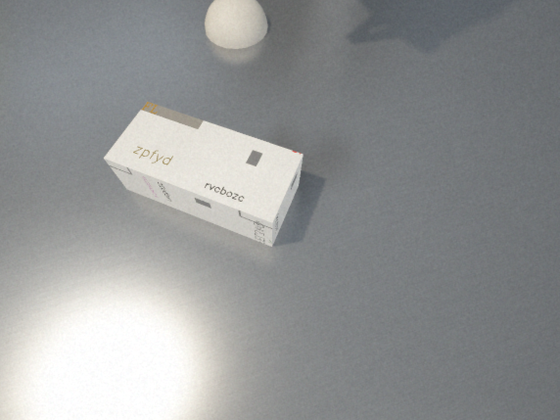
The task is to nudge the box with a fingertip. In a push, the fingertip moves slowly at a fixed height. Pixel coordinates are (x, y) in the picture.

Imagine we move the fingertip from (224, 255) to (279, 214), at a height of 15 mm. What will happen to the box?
It slides, and turns counterclockwise by about 20° (seen from above).
